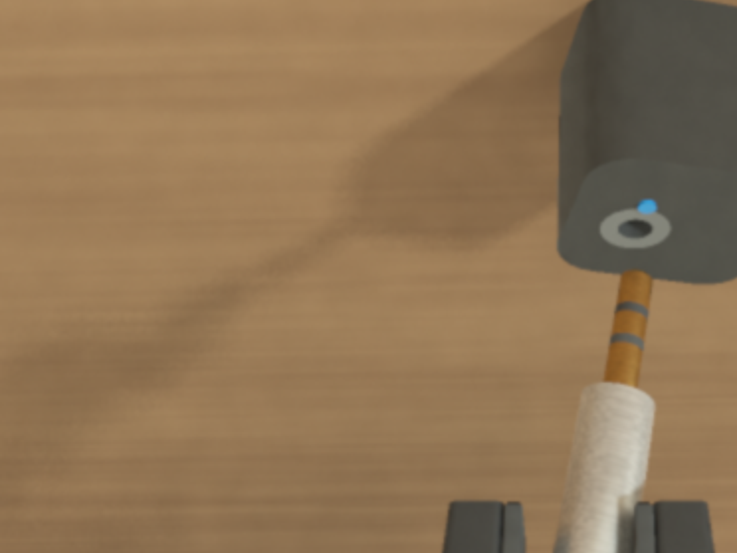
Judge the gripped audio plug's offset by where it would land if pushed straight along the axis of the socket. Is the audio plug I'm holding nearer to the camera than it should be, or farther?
It's nearer than it should be.
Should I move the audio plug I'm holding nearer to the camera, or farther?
I should move it farther.
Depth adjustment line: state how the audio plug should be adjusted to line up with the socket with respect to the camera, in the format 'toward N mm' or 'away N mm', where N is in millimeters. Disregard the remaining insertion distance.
away 1 mm
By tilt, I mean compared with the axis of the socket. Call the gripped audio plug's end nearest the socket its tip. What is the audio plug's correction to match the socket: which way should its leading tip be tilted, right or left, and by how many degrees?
Left, 10.1 degrees
